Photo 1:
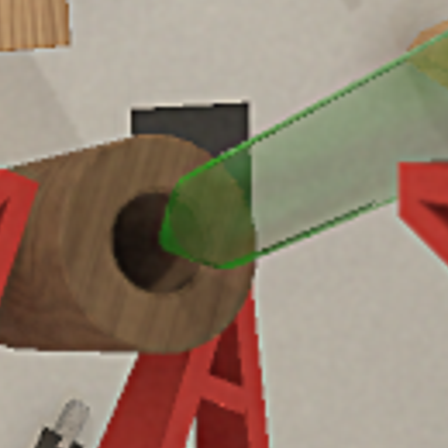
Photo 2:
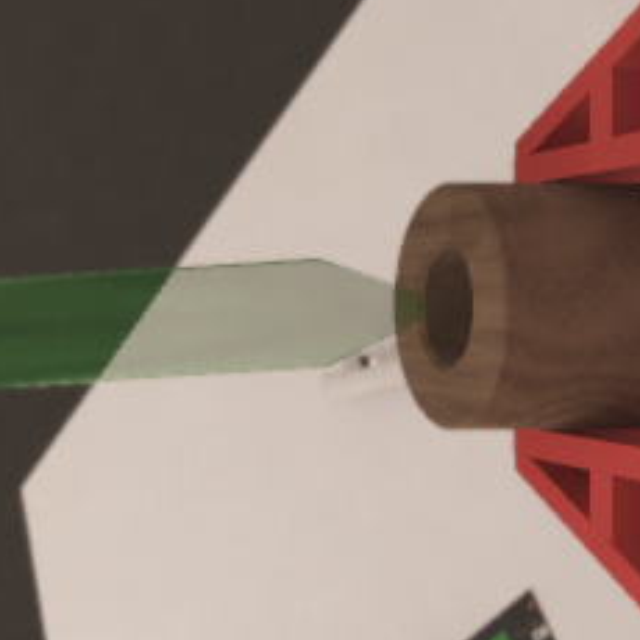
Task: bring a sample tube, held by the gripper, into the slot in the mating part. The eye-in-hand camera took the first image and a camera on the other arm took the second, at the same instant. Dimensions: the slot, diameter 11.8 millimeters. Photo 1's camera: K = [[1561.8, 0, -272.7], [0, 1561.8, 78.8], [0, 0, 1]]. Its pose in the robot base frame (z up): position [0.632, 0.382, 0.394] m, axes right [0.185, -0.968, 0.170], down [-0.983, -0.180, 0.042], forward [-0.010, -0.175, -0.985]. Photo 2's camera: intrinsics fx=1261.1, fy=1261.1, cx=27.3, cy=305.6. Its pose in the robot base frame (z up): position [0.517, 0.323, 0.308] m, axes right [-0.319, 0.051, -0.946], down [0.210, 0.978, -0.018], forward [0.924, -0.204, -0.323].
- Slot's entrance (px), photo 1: (160, 242)
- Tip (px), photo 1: (170, 240)
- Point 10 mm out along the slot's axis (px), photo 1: (206, 237)
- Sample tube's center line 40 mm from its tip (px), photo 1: (387, 135)
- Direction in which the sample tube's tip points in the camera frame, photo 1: [-0.22, 0.33, 0.92]
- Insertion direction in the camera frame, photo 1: [-0.23, 0.16, 0.96]
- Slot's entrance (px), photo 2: (443, 306)
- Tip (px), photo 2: (420, 306)
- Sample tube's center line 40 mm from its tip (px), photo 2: (26, 331)
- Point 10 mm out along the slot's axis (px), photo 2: (347, 306)
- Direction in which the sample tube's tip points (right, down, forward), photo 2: [1.00, -0.06, -0.05]
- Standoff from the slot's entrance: 2.3 mm
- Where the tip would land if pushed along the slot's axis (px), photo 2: (442, 306)
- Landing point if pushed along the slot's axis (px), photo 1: (160, 241)
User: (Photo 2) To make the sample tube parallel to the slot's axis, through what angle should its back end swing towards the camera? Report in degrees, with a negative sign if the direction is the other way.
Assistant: 10
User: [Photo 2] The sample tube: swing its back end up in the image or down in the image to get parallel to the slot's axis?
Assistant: Up
